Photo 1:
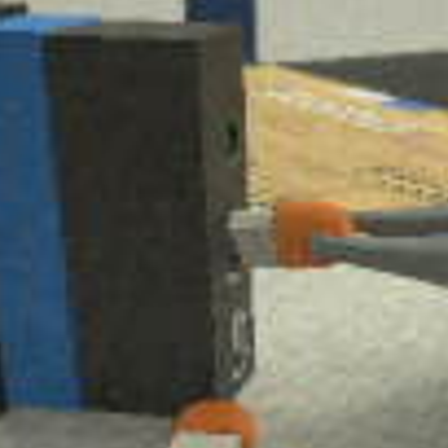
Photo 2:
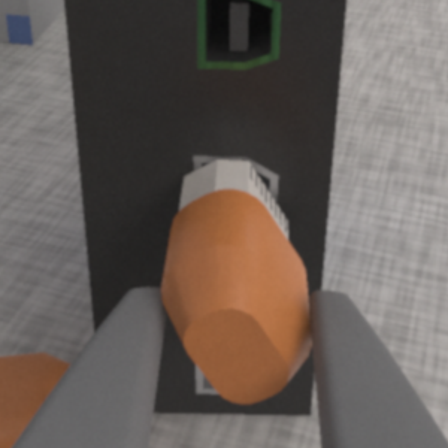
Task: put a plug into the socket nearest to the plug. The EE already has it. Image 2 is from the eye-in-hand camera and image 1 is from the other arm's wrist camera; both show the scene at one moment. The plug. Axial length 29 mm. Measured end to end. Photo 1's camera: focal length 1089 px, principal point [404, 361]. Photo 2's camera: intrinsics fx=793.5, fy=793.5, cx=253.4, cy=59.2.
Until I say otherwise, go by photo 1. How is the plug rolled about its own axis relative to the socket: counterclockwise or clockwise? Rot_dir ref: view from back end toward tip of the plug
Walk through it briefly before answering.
Across its tip, its midline runs from [236, 248] to [242, 224]
Matched to the socket, that would run from [234, 241] to [244, 231]
So it's rolled about 31° counterclockwise
Final answer: Counterclockwise

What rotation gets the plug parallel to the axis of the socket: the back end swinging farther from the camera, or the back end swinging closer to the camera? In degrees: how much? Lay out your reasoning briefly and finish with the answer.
If it were straight, the plug would be seen about 73° from end-on
It's seen about 71° from end-on
Its back end leans 73 - 71 = 2° closer to the camera, so its tip points farther from the camera
Final answer: 2 degrees farther
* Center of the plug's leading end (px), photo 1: [239, 236]
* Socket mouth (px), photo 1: [235, 243]
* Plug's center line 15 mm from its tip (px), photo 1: [295, 234]
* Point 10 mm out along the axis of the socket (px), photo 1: [273, 246]
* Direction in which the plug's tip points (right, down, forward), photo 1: [-0.98, 0.01, 0.18]
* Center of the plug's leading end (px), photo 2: [240, 203]
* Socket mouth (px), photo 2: [235, 210]
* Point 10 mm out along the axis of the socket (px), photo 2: [233, 260]
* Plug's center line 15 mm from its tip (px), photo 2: [239, 272]
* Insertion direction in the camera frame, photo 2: [0.00, -0.46, 0.89]
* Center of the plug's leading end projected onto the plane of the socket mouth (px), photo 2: [240, 200]
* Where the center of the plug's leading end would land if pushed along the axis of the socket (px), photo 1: [236, 236]
